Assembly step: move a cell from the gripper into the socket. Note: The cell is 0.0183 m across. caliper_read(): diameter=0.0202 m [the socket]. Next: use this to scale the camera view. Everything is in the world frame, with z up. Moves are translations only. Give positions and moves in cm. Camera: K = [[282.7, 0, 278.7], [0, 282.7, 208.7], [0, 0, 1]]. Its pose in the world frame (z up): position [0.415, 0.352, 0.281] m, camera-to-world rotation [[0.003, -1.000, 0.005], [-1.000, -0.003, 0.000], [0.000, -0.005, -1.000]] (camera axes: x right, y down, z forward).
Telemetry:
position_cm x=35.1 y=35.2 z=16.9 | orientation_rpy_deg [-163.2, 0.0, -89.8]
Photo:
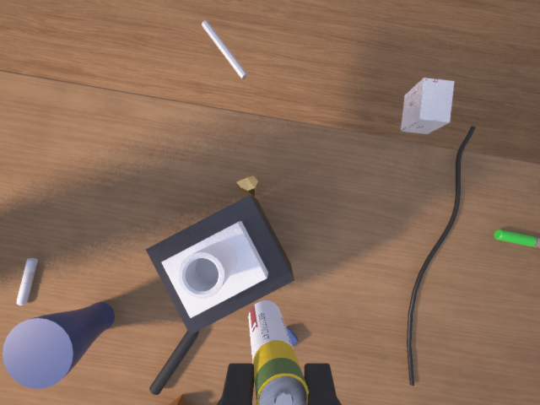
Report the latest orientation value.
[-163.2, 0.0, -89.8]

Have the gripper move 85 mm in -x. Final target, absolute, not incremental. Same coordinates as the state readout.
x=26.6 y=35.2 z=16.9
